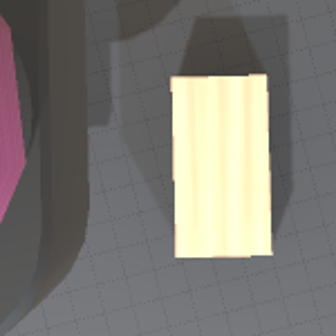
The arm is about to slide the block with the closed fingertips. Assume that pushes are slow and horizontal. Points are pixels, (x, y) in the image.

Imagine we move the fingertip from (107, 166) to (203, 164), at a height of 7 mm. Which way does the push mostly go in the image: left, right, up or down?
right

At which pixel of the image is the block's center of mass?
(222, 164)

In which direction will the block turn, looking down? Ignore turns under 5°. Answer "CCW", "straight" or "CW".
straight
